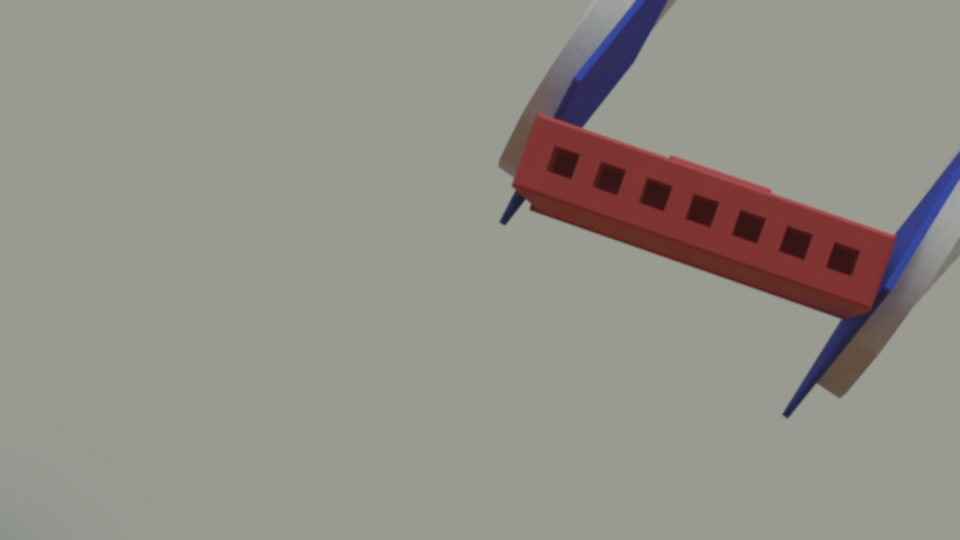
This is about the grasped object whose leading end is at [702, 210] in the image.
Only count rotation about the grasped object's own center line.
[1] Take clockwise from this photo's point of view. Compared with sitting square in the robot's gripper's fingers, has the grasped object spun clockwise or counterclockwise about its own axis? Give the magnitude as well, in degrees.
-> 15° counterclockwise
